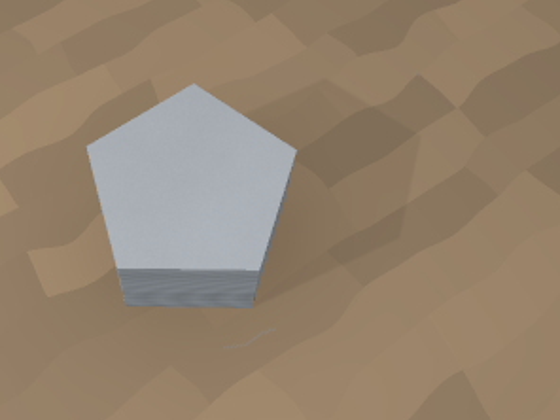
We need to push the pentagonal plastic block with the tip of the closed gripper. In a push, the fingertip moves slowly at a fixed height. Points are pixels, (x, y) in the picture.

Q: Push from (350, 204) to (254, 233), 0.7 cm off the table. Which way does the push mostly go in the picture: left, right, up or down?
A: left

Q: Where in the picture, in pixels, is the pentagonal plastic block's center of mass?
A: (191, 203)

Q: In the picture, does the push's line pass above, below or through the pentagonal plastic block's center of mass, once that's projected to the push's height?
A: Below it

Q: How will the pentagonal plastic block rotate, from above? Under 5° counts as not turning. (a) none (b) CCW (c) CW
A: c
